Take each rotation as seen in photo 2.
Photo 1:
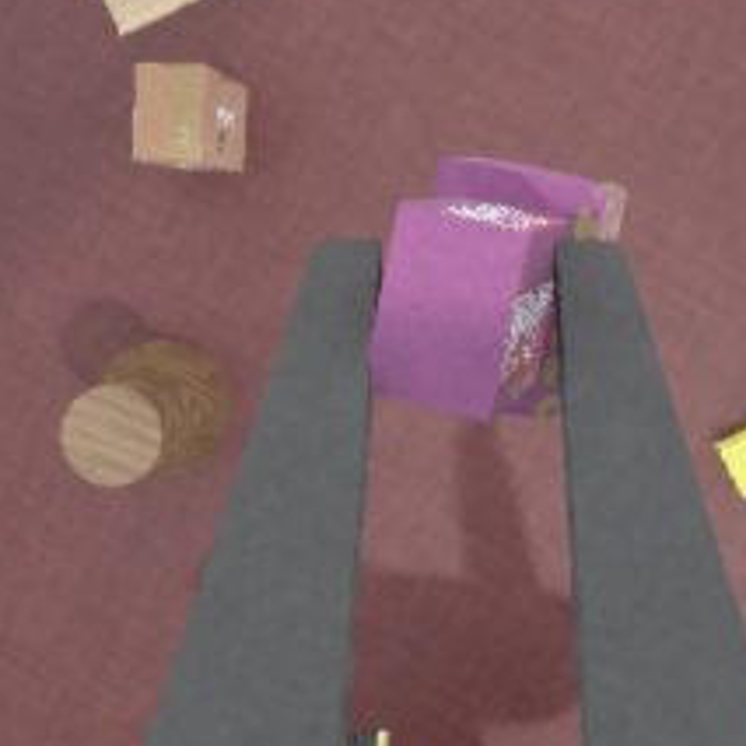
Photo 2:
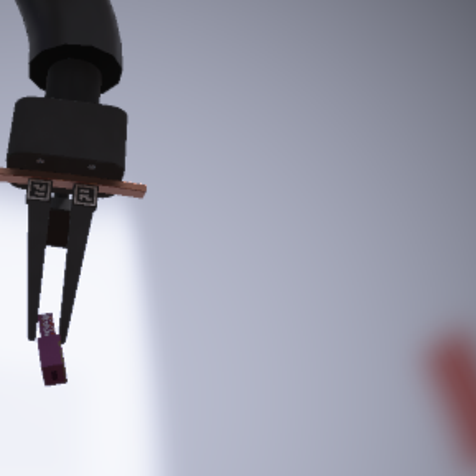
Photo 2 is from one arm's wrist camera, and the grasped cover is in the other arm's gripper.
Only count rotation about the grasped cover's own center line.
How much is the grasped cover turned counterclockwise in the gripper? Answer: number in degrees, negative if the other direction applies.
+12
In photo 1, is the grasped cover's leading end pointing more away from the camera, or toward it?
away
